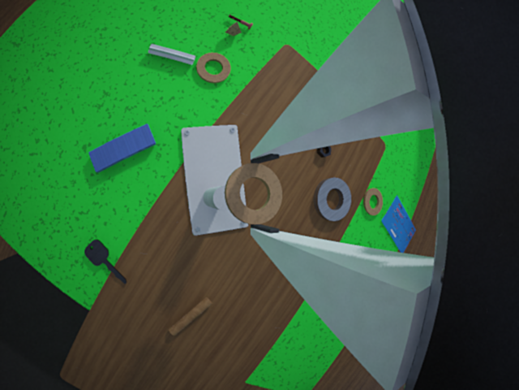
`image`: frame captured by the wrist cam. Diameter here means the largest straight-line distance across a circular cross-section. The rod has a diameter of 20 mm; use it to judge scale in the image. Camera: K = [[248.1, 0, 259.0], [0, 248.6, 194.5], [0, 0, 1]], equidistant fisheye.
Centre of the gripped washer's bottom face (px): (253, 193)
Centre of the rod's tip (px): (225, 198)
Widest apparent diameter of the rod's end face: 26 px
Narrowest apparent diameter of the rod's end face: 25 px
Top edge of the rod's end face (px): (225, 185)
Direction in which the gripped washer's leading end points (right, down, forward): [-0.43, 0.07, 0.90]
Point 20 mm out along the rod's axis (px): (232, 198)
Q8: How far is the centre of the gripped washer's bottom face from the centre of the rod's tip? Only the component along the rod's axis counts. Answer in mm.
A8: Unclear when looking along the axis: probably 22 to 42 mm. A side view would help.
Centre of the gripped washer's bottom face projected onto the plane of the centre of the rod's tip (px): (236, 194)
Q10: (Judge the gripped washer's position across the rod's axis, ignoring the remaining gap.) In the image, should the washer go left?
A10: Yes
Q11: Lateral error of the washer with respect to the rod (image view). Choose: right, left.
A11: Right
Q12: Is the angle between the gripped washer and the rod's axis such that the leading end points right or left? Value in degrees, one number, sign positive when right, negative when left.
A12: -5
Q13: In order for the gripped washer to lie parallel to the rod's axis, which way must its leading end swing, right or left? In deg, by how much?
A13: Right, 5 degrees
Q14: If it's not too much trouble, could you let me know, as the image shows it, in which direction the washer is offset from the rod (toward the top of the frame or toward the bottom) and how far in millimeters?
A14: Toward the top of the frame, 3 mm
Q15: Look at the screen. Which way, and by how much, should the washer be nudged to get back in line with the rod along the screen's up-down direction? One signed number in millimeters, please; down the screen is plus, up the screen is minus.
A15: +3 mm
